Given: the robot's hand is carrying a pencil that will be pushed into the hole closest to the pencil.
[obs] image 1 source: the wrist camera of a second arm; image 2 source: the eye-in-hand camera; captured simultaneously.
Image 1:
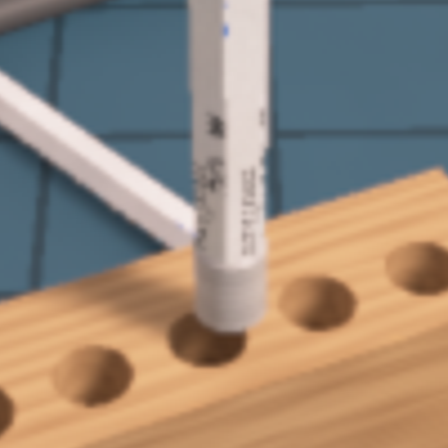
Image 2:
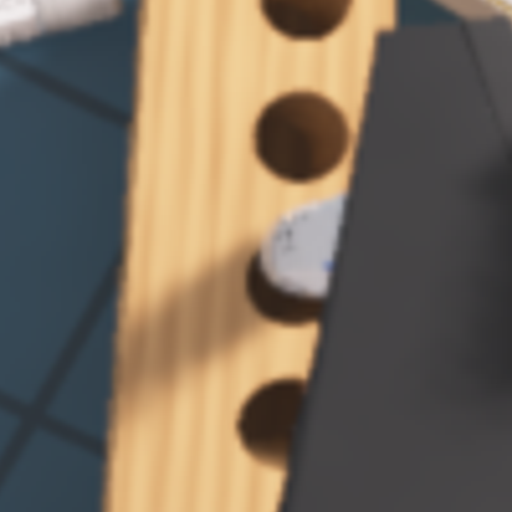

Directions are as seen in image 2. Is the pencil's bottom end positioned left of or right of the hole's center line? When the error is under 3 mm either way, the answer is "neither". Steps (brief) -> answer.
Leading end at x=305, y=251, hole at x=295, y=280
Gap along the axis ≈ 4.7 mm
Pushed straight in, it lands at x=299, y=251
Its miss has a component of 5.2 px right
Scale that way ≈ 8.33 px/mm
Offset = 5.2 / 8.33 = 0.6 mm
Final answer: neither

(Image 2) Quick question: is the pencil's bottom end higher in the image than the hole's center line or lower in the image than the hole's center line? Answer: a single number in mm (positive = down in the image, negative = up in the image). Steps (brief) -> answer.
Leading end at x=305, y=251, hole at x=295, y=280
Gap along the axis ≈ 4.7 mm
Pushed straight in, it lands at x=299, y=251
Its miss has a component of 28.1 px up in the image
Scale that way ≈ 7.85 px/mm
Offset = 28.1 / 7.85 = 3.6 mm
Final answer: -3.6
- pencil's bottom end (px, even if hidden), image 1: x=230, y=311
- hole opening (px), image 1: x=207, y=338
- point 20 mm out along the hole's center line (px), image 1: x=206, y=240
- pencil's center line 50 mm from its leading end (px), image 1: x=228, y=27
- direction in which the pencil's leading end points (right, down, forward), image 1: [0.04, 0.71, 0.70]
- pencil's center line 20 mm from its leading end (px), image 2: x=327, y=246
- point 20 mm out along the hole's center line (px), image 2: x=320, y=279
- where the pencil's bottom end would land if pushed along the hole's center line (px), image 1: x=230, y=332

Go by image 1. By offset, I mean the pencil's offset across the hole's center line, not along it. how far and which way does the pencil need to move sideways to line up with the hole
3.4 mm left

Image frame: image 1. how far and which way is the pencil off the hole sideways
3.4 mm right
